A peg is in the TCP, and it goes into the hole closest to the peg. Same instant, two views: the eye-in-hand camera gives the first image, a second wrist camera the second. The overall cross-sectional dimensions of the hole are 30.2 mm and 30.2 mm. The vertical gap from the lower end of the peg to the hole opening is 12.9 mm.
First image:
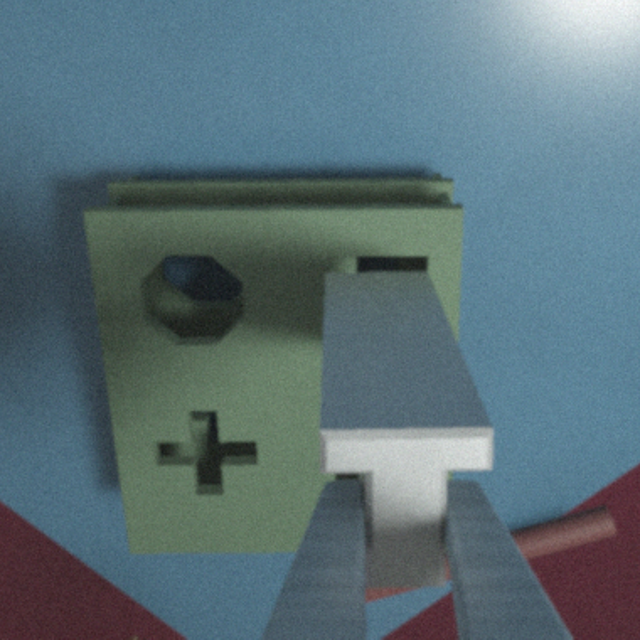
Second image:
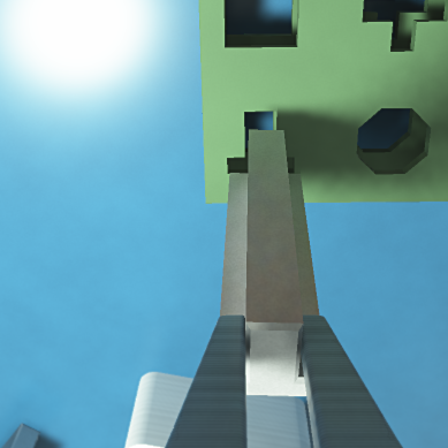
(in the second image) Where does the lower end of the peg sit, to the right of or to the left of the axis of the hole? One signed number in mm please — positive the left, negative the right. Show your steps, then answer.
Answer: Tip at (265, 158), hole at (260, 143)
Gap along the axis ≈ 12.9 mm
Pushed straight in, it lands at (263, 144)
Its miss has a component of 2.7 px to the right
Scale that way ≈ 2.26 px/mm
Offset = 2.7 / 2.26 = 1.2 mm
=> -1.2
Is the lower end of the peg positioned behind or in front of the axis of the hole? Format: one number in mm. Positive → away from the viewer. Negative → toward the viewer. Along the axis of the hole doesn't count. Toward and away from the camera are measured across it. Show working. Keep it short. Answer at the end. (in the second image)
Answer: The second image: tip at (265, 158), hole at (260, 143)
The first image: tip at (376, 319), hole at (379, 299)
Let g be the gap along the axis, d the offset away from the second image's camera, and s the offset to the right in the second image
s ≈ 1.2 mm
In the second image it looks 6.4 mm out along the axis: 0.43 g + 0.9 d - 0.01 s = 6.4
In the first image it looks 5.8 mm out along the axis: 0.51 g - 0.86 d + 0.04 s = 5.8
Solving: g = 12.9 mm, d = 1.0 mm
=> 1.0
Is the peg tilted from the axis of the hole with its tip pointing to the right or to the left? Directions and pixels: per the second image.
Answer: right
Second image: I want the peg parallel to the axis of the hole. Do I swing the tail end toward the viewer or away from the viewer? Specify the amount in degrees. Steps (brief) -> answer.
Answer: If it were straight, the peg would be seen about 27° from end-on
It's seen about 37° from end-on
Its tail end leans 37 - 27 = 10° away from the viewer, so its tip points toward the viewer
=> toward, 10°
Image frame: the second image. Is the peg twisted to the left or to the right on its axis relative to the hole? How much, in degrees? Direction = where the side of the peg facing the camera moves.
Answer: right, 1°
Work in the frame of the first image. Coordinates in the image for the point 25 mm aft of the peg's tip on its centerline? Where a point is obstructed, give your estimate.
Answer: (382, 356)
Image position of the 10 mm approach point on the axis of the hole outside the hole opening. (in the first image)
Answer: (380, 316)
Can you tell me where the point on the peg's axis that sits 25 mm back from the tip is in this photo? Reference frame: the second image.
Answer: (266, 199)
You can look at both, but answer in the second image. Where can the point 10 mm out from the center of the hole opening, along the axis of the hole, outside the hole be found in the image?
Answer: (261, 153)
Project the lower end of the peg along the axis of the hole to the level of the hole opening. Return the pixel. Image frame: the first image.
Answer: (375, 297)
